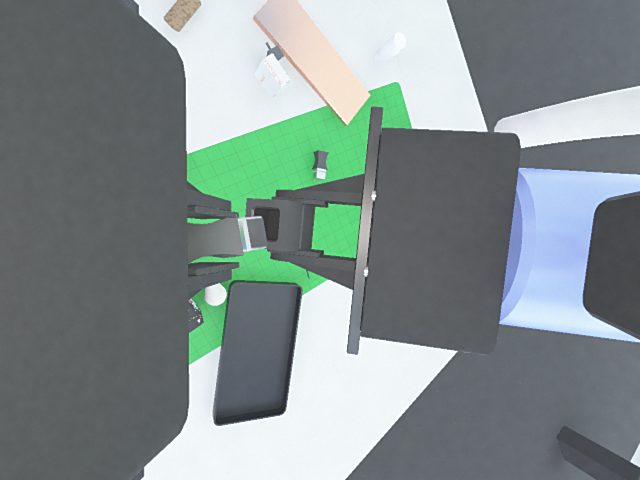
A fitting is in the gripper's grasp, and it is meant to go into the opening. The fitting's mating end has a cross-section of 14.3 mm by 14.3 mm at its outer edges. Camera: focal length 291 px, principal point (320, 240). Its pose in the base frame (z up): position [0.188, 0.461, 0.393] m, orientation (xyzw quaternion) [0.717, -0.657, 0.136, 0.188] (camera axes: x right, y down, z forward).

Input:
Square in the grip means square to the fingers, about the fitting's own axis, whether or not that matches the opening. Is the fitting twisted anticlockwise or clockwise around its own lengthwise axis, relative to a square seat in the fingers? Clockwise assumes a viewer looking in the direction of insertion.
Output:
anticlockwise
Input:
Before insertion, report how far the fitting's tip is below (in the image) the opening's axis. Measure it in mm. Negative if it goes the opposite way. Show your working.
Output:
Leading end at (256, 233), opening at (264, 223)
Gap along the axis ≈ 5.4 mm
Pushed straight in, it lands at (263, 233)
Its miss has a component of 9.7 px toward the bottom of the picture
Scale that way ≈ 2.12 px/mm
Offset = 9.7 / 2.12 = 4.6 mm
So: 4.6
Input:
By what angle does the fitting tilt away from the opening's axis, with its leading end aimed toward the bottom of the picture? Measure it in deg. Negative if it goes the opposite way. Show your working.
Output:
Leading end at (256, 233)
30 mm back along its center line: (190, 242)
If it were straight, that would be at (205, 232)
The difference has a component of 11.6 px toward the bottom of the picture
At about 2.68 px/mm, that's 11.6 / 2.68 = 4.3 mm
Its rear end leans asin(4.3 / 30) = 8° that way, so its leading end points toward the top of the picture
So: -8
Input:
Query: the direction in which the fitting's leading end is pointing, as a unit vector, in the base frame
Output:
[0.16, -0.92, -0.35]
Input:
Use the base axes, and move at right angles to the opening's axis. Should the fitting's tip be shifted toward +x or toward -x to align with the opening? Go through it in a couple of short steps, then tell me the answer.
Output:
Move toward the bottom of the picture ≈ -4.6 mm, along [-1.00, -0.04, 0.04]
Move away from the viewer ≈ -0.2 mm, along [-0.06, 0.63, -0.78]
x: -4.6 × -1.0 + -0.2 × -0.06 = 4.6 mm
So: +x
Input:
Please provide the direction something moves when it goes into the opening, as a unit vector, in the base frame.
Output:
[0.00, -0.78, -0.63]
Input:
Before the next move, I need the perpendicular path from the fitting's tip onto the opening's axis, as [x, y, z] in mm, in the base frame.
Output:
[4.6, 0.0, 0.0]
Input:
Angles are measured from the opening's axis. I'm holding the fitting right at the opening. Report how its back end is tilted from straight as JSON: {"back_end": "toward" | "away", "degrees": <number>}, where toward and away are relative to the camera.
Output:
{"back_end": "away", "degrees": 19}
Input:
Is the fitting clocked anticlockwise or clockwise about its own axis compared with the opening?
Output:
anticlockwise
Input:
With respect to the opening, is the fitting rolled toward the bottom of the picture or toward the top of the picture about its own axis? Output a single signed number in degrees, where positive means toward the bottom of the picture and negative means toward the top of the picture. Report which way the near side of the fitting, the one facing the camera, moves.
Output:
-14
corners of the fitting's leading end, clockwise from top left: (246, 221), (262, 216), (268, 246), (251, 249)
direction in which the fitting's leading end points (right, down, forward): [0.69, -0.13, 0.72]
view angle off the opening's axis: 35°
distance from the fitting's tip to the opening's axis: 4.6 mm
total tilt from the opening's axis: 20°
